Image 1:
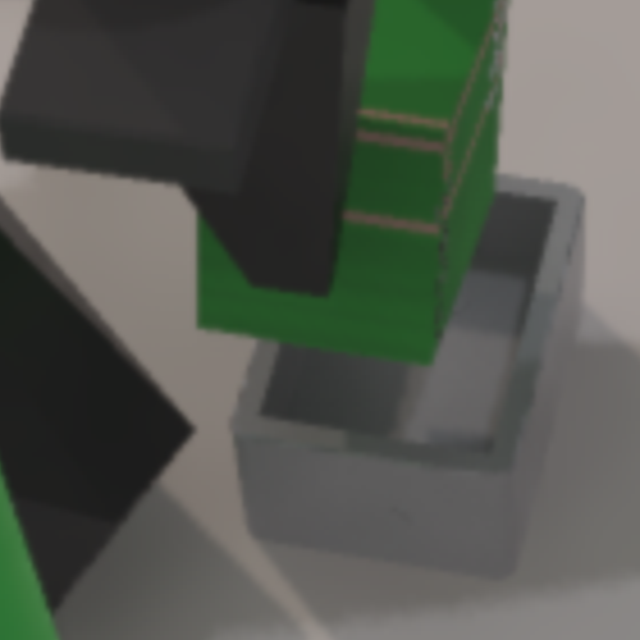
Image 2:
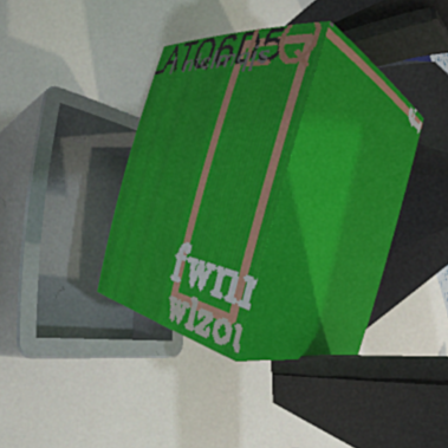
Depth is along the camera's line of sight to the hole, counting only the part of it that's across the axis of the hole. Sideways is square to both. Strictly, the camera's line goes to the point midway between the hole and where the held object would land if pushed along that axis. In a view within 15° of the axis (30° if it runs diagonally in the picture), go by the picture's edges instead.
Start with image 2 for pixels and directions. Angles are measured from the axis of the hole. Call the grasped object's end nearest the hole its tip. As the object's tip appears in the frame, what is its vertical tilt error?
Tip tilted up
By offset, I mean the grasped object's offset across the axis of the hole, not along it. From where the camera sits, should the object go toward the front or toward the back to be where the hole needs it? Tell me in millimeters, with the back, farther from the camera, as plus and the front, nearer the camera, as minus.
-6.9 mm
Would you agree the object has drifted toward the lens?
No
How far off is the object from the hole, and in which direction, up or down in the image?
2.5 mm up
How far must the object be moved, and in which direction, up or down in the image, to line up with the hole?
2.5 mm down
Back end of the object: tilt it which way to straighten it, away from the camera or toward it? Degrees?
Away from the camera, 9°
